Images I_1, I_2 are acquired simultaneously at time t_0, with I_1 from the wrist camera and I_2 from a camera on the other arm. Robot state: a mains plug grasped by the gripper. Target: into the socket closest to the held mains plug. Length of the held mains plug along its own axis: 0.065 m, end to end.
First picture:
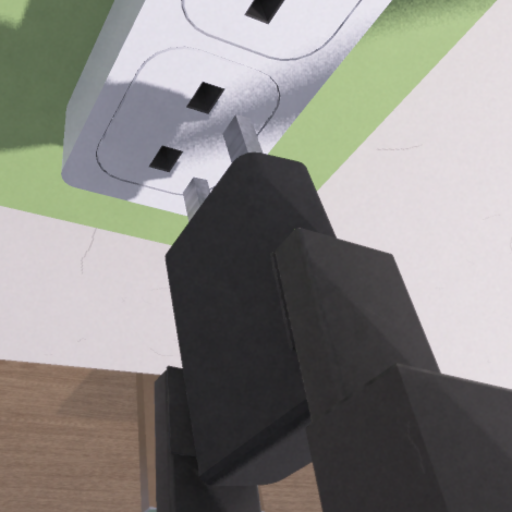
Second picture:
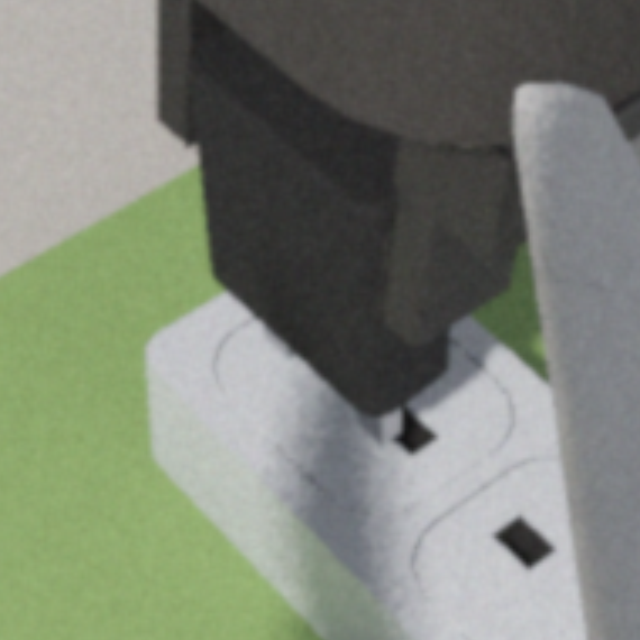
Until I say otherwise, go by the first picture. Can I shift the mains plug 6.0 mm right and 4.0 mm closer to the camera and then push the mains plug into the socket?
Not yet. That move goes the wrong way. Swing the mains plug's back end 3° left and 2° closer to the camera, pivoting on its tip. Shift the mains plug 6.0 mm left and 4.0 mm closer to the camera. Then guide it straight in.
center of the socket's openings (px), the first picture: (184, 130)
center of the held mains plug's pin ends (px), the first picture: (214, 156)
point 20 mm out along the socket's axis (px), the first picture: (193, 190)
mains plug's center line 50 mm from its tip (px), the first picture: (269, 355)
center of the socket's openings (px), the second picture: (363, 388)
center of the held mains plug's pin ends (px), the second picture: (331, 385)
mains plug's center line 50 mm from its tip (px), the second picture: (322, 179)
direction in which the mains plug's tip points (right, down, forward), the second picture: [0.00, 0.61, 0.79]
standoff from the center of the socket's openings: 6.8 mm
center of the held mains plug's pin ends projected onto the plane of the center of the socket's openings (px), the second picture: (330, 411)
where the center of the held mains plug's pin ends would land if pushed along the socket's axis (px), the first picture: (210, 137)
